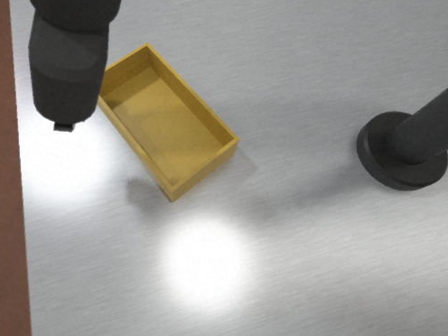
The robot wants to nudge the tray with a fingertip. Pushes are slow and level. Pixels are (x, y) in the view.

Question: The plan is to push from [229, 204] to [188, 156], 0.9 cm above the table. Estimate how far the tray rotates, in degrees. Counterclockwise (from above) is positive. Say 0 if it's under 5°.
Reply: 0
